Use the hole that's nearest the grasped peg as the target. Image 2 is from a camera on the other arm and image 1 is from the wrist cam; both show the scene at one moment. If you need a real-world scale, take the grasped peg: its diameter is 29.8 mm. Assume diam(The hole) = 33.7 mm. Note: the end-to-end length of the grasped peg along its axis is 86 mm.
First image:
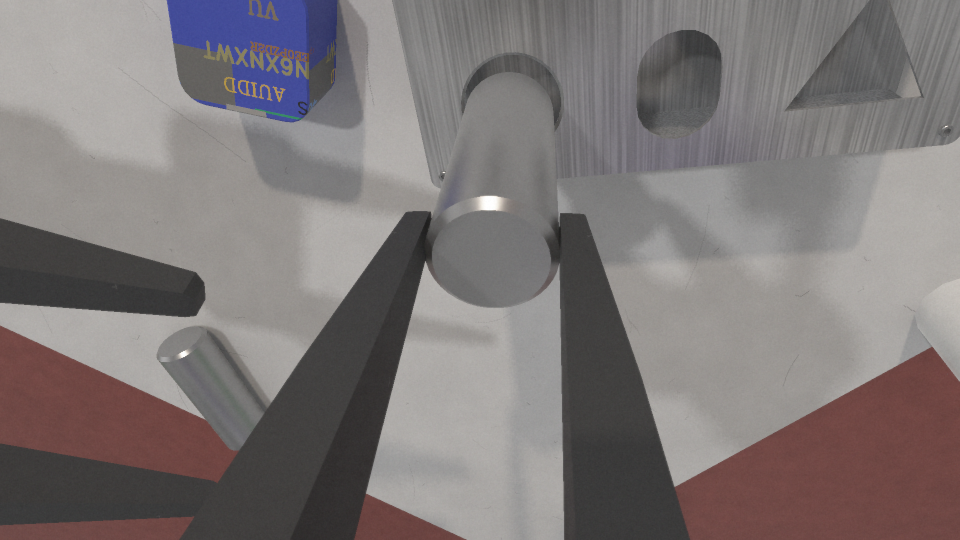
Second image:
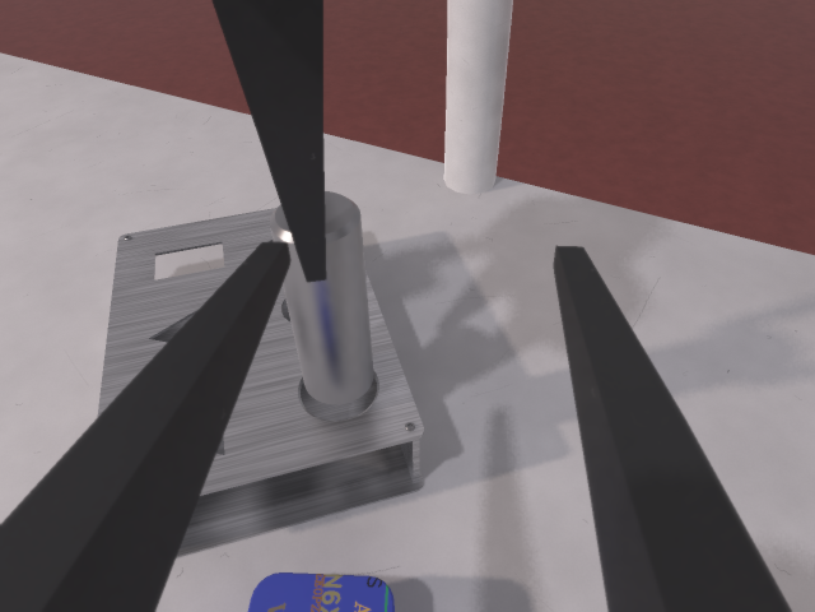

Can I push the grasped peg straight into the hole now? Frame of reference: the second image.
Yes. It's lined up and straight, so guide it straight in.
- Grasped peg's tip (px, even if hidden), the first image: (509, 114)
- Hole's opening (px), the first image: (512, 105)
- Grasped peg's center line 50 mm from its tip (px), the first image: (500, 184)
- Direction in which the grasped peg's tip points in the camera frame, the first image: [0.09, -0.60, 0.80]
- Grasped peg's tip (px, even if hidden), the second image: (339, 379)
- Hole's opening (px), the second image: (338, 387)
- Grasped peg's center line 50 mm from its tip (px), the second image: (326, 293)
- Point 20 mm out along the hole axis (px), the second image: (334, 357)
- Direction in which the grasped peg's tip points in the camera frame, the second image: [0.02, 0.72, 0.69]
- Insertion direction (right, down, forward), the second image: [0.02, 0.72, 0.70]
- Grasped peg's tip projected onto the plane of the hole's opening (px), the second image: (340, 388)
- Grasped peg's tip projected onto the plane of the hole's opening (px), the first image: (510, 108)
